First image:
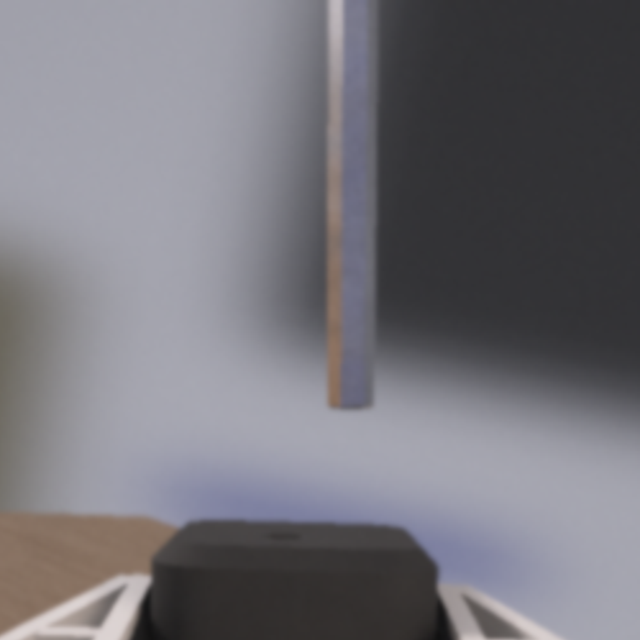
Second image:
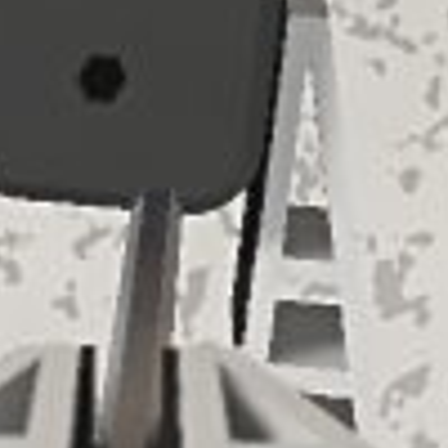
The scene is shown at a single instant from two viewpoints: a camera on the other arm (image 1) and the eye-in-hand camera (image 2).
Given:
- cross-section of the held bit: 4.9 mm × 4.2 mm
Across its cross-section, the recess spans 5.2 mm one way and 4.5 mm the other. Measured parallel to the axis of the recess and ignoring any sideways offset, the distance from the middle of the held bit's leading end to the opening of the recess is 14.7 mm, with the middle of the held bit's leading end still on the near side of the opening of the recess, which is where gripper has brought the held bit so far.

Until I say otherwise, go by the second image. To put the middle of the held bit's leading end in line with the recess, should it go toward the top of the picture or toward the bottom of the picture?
Up

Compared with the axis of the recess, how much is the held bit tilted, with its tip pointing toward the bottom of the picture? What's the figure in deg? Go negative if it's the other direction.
-3.3
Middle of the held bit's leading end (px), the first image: (350, 407)
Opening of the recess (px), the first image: (288, 536)
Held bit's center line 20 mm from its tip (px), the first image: (351, 209)
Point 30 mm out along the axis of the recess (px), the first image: (296, 266)
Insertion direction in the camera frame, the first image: [-0.03, 0.99, 0.17]
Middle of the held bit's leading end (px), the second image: (157, 210)
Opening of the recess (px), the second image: (103, 80)
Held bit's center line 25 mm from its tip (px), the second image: (146, 297)
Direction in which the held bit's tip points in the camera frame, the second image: [0.09, -0.37, 0.92]
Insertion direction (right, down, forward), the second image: [0.05, -0.32, 0.95]
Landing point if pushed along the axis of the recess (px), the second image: (156, 176)
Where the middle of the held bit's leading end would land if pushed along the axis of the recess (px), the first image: (345, 546)

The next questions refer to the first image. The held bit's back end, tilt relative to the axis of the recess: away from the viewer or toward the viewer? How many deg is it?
3.5° toward
